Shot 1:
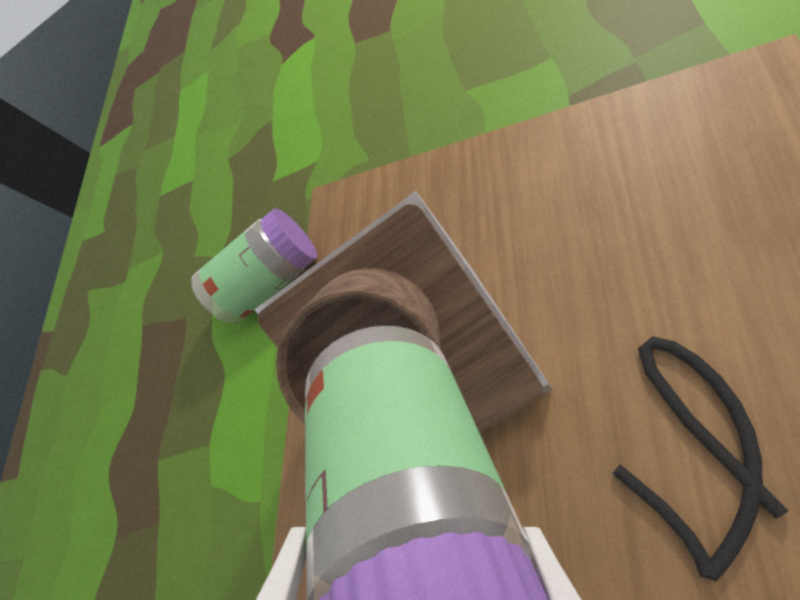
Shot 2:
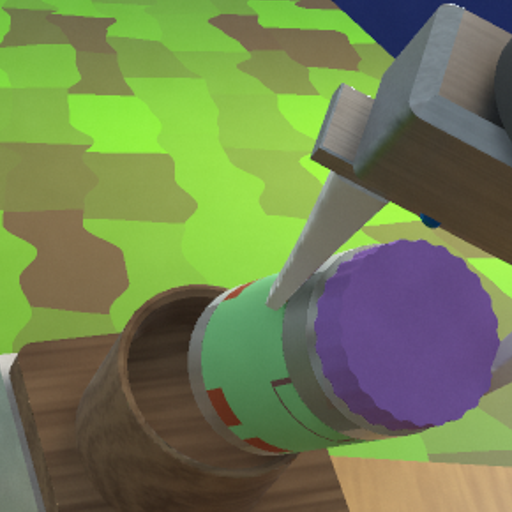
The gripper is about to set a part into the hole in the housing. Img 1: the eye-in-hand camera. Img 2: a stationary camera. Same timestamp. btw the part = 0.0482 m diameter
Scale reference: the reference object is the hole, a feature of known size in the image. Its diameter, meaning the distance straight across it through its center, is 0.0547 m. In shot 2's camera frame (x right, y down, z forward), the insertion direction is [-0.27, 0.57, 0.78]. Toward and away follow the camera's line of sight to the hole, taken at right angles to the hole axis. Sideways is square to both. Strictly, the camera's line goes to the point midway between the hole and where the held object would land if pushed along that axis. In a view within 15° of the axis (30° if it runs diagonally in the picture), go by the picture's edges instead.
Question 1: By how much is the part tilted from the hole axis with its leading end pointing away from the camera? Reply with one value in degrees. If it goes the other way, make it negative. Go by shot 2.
12

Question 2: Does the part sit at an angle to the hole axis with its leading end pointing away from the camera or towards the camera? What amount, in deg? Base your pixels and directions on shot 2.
12° away

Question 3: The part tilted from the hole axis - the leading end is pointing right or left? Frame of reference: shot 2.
left

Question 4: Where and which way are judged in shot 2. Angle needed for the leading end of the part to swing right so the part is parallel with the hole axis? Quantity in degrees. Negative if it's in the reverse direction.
18

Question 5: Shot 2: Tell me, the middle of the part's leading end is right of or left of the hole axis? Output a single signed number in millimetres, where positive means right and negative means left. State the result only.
7.7

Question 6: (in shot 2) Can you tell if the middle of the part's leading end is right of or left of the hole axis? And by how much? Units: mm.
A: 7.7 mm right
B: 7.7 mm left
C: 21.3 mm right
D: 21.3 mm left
A

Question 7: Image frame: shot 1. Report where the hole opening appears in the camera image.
(358, 372)

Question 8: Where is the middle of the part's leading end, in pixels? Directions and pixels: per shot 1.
(377, 382)

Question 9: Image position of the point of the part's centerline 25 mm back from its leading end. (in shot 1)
(390, 438)

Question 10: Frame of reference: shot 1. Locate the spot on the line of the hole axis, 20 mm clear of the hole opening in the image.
(348, 397)

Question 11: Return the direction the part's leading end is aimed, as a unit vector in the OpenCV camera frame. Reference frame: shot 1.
[-0.19, -0.50, 0.85]

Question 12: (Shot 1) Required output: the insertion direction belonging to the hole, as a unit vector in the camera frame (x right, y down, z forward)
[0.06, -0.25, 0.97]

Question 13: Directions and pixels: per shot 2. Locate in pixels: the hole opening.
(220, 377)

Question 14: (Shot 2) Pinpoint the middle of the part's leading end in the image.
(261, 369)

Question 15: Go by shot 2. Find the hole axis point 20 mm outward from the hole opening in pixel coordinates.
(244, 344)

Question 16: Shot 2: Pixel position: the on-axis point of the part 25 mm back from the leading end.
(306, 358)

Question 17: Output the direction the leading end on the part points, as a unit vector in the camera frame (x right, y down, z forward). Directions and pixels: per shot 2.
[-0.38, 0.24, 0.89]

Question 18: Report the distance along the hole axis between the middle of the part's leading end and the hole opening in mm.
10.8 mm

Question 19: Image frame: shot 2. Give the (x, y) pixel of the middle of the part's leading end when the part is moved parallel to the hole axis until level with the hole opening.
(247, 386)

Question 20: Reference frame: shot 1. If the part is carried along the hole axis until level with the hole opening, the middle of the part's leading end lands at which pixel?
(381, 369)
